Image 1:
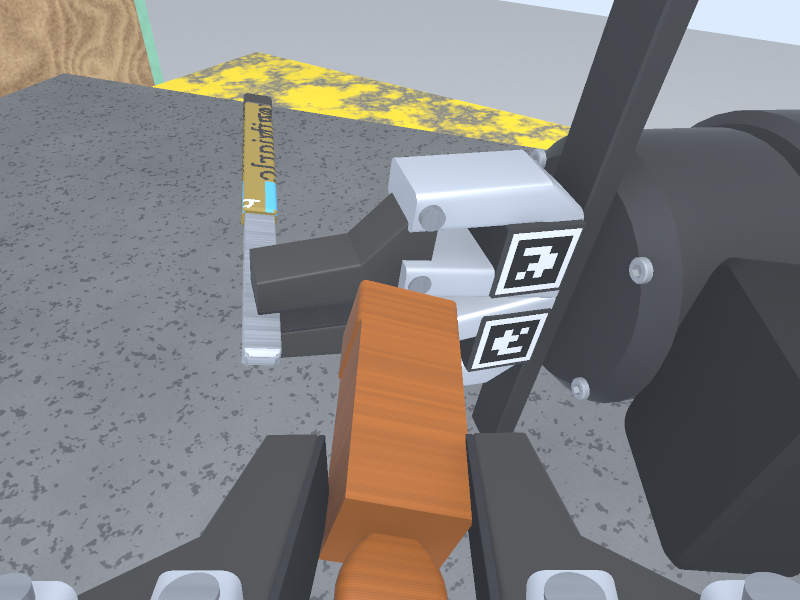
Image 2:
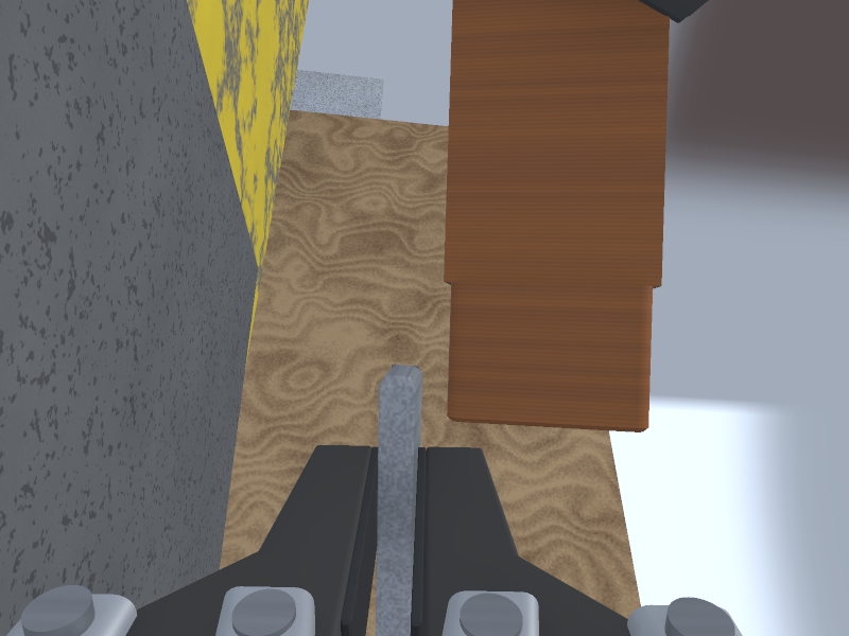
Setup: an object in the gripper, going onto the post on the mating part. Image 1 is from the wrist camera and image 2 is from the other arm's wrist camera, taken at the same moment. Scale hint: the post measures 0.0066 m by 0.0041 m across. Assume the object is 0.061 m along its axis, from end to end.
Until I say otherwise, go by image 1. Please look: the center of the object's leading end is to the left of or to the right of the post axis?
right
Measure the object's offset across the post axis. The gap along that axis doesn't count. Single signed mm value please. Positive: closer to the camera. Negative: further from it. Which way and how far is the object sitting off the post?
8.9
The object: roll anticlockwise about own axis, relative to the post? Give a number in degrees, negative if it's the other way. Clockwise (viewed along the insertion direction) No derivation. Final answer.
-3
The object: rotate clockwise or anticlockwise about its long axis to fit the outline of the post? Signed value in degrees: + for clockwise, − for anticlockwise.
-3
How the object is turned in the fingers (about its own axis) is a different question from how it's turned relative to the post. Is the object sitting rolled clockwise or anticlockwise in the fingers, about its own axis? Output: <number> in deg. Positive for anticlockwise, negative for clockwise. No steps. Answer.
-19
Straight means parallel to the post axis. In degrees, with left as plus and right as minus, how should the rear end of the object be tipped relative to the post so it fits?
-11°
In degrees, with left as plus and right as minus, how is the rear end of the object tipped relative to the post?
+11°
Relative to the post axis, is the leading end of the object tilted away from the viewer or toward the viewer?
away
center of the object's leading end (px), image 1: (398, 319)
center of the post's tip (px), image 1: (261, 361)
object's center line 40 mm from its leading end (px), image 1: (392, 555)
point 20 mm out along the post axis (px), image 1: (263, 459)
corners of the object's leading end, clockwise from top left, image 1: (361, 277), (458, 300), (431, 356), (342, 336)
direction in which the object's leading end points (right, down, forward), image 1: [0.02, -0.65, 0.76]
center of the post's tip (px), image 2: (401, 370)
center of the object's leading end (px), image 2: (543, 411)
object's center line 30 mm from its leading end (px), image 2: (554, 33)
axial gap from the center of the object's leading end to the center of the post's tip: 3.3 mm
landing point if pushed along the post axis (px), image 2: (540, 451)
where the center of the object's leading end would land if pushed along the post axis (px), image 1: (395, 305)
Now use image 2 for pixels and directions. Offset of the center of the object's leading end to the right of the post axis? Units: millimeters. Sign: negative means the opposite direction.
13.3
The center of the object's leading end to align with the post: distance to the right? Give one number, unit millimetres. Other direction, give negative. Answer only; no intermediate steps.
-13.3
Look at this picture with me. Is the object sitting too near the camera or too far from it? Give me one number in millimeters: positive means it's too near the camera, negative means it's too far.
+21.6 mm
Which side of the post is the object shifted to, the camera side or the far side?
The camera side, 21.6 mm.
